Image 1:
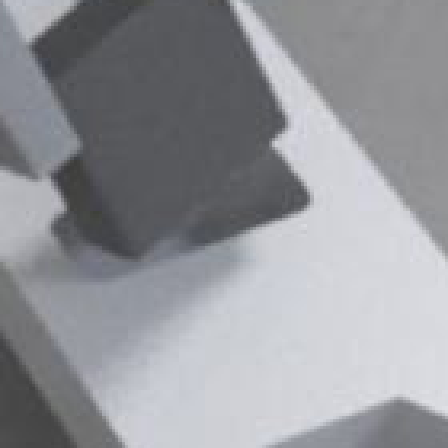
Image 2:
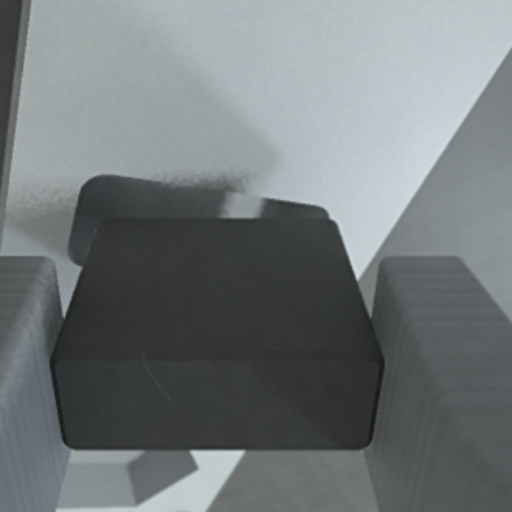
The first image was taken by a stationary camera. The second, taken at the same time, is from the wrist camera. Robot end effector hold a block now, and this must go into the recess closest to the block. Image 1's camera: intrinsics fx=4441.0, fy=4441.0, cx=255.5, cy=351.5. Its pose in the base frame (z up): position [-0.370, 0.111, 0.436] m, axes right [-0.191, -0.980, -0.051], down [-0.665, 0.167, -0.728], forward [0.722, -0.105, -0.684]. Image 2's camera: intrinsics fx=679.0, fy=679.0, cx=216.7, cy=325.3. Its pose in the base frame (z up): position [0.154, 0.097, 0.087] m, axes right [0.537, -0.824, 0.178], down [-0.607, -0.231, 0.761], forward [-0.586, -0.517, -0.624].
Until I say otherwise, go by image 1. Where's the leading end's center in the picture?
(188, 184)
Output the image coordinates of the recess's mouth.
(181, 212)
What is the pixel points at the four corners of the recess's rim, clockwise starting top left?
(41, 218), (270, 138), (321, 205), (89, 288)
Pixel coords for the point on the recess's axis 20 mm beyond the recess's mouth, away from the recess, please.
(172, 105)
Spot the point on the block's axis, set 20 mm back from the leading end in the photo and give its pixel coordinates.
(133, 76)
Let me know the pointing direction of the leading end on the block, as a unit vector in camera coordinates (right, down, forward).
[0.38, 0.74, 0.56]
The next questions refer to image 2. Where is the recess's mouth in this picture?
(201, 237)
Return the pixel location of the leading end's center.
(217, 259)
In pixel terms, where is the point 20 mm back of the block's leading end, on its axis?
(217, 341)
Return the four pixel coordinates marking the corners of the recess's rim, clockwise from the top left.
(84, 170), (338, 208), (292, 288), (63, 265)
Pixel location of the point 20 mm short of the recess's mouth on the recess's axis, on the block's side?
(227, 346)
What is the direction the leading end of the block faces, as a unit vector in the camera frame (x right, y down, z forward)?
[0.00, -0.55, 0.83]
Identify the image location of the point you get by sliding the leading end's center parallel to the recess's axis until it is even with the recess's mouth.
(211, 237)
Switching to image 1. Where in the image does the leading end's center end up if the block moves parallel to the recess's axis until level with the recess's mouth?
(190, 208)
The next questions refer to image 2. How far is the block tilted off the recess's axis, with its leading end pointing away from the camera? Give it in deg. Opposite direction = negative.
19
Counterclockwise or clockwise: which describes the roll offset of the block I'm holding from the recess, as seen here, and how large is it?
Counterclockwise, 17°.
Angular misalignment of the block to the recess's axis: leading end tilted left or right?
right
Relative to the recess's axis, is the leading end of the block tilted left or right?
right
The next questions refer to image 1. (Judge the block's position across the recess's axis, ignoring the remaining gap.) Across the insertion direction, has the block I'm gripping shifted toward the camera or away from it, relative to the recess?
It has shifted away from the camera.
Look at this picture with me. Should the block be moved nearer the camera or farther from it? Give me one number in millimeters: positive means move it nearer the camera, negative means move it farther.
+0.7 mm
